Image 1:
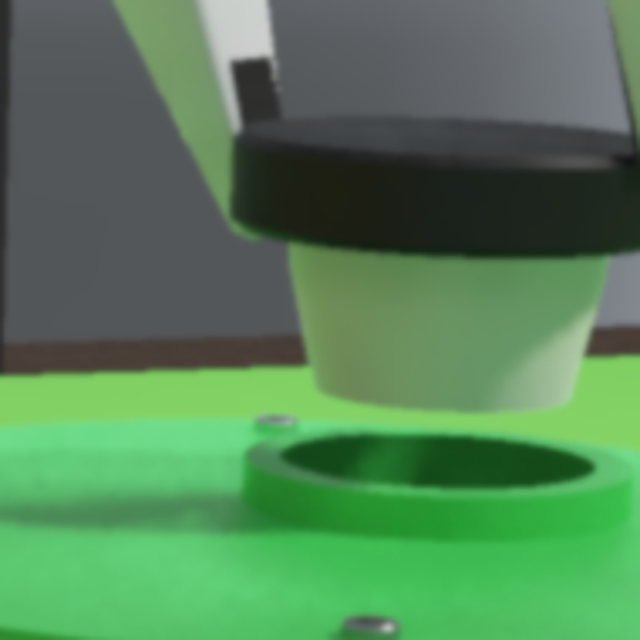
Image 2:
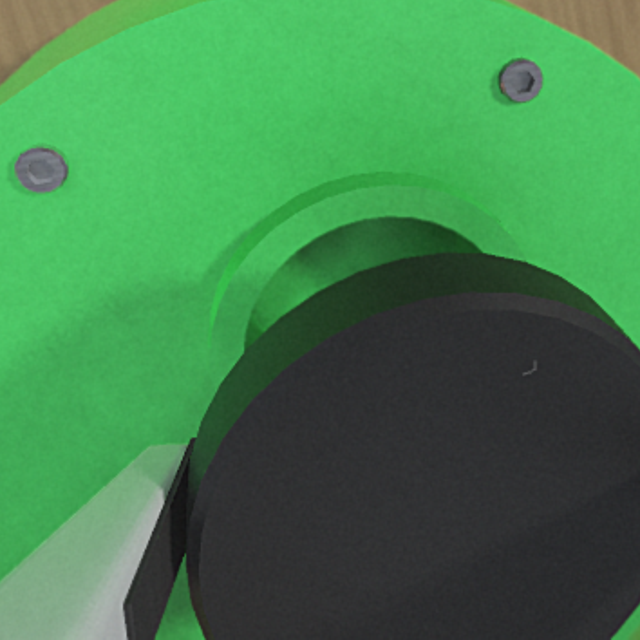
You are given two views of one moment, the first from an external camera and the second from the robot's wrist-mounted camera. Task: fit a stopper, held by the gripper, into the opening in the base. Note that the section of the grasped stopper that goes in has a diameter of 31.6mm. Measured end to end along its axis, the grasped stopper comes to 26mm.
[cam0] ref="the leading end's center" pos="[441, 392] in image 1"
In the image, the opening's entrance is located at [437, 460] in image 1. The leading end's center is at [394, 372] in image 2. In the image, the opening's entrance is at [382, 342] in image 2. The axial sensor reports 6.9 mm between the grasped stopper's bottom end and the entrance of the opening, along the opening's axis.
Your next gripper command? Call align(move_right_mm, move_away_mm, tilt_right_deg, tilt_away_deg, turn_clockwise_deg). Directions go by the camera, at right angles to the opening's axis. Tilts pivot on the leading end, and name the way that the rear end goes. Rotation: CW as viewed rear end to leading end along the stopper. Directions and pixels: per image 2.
align(0.0, 0.2, 0, 0, 0)
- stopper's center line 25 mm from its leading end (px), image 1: [452, 146]
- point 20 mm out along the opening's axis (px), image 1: [445, 264]
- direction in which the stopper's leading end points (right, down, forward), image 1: [-0.03, 0.99, 0.15]
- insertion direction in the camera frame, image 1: [-0.03, 0.99, 0.16]
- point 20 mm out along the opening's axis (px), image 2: [421, 445]
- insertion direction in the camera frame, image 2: [-0.25, -0.28, 0.93]
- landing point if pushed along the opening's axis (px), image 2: [382, 341]
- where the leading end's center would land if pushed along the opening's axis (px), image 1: [438, 459]
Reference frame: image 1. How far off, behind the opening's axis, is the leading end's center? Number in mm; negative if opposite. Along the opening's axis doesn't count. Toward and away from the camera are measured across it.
0
